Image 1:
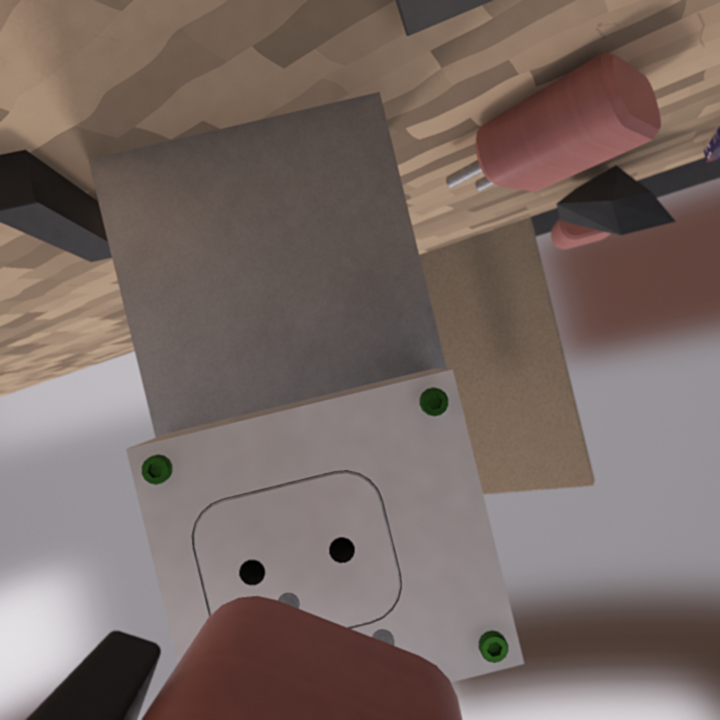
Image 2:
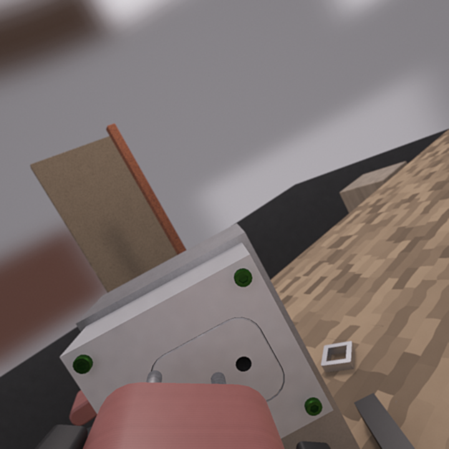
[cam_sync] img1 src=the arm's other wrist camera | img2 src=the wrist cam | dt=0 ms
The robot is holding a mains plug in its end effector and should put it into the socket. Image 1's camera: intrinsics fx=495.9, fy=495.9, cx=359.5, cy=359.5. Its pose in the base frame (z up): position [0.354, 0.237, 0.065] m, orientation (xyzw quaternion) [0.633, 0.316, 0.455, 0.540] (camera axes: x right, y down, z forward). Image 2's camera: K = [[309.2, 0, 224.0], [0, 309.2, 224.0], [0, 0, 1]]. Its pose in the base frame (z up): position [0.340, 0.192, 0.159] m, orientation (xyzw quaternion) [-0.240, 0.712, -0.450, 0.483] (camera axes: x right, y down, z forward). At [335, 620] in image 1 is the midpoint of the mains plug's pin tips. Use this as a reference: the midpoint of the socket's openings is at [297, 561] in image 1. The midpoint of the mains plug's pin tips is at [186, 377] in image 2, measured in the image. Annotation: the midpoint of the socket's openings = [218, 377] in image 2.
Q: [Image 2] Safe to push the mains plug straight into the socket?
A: No. Tilt the mains plug's rear end 3° left, pivoting on its tip. Turn it 34° counterclockwise, as seen from its rear end. Shift the mains plug 10 mm right and 6 mm to the far side. Then guide it straight in.
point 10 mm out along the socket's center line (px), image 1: [291, 582]
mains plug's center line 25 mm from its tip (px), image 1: [319, 716]
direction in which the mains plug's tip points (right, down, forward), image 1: [0.04, -0.01, 1.00]
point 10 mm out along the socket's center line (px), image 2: [220, 397]
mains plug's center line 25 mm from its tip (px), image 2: [186, 441]
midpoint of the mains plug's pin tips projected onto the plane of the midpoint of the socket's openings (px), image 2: [188, 362]
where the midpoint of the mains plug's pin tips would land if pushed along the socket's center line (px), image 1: [337, 600]
